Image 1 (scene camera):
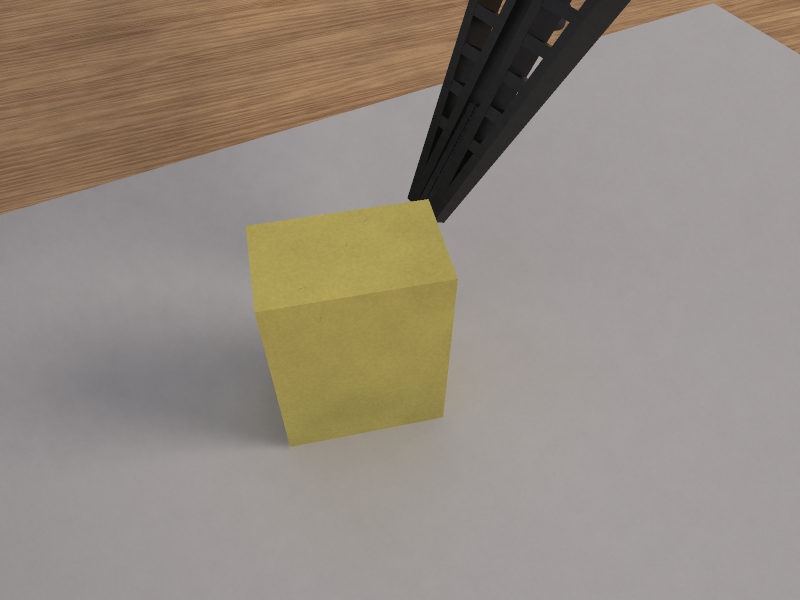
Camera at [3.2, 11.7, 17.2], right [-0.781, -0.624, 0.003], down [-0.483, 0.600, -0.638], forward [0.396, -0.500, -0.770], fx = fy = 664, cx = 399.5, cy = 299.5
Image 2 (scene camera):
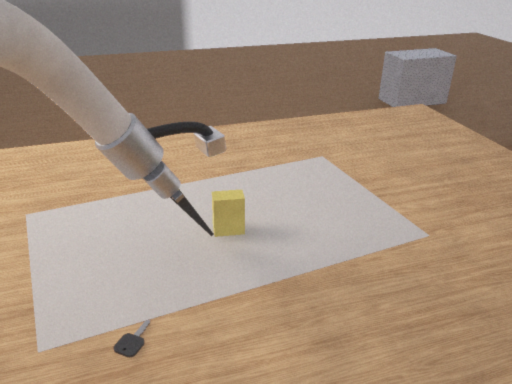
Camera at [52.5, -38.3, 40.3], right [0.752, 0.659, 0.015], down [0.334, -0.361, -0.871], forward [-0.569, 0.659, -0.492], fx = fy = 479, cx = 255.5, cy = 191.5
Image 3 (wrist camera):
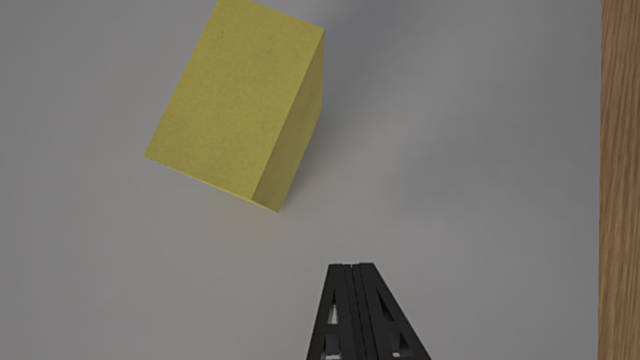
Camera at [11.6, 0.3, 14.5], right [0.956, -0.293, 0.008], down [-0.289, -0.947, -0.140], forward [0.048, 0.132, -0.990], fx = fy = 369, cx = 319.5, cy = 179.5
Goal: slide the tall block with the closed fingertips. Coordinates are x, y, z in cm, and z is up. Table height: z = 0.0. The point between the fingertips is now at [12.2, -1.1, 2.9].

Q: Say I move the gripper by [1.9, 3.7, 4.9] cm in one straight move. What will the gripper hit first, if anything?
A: Nothing

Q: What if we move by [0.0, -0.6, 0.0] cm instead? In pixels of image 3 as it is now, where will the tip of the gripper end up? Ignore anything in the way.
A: [356, 289]
